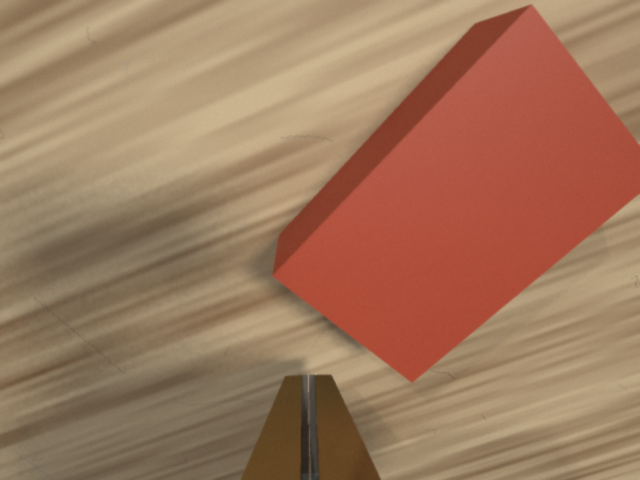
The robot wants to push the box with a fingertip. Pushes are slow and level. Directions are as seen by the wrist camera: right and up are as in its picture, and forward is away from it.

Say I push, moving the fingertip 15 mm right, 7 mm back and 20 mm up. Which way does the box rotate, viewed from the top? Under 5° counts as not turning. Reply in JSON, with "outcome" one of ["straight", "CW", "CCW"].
{"outcome": "straight"}
